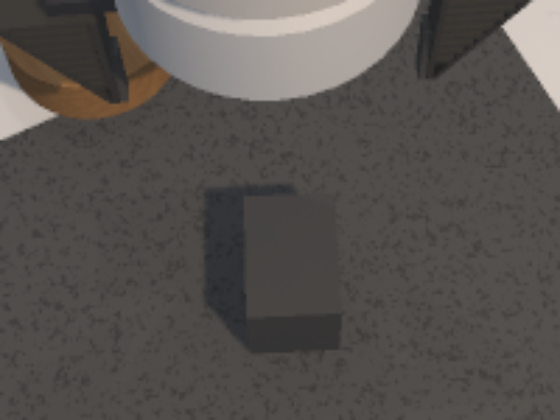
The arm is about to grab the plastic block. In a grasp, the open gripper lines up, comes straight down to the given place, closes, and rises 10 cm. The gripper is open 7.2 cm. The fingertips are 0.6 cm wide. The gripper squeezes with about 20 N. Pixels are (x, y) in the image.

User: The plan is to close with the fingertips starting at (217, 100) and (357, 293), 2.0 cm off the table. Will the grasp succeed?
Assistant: No.
